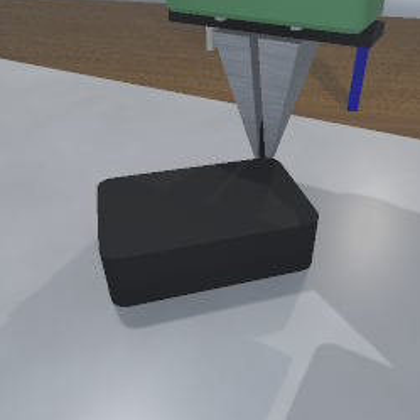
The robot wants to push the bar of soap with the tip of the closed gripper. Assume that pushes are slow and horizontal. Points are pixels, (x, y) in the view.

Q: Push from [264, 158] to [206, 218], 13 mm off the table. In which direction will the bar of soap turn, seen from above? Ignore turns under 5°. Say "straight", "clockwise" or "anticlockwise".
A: clockwise
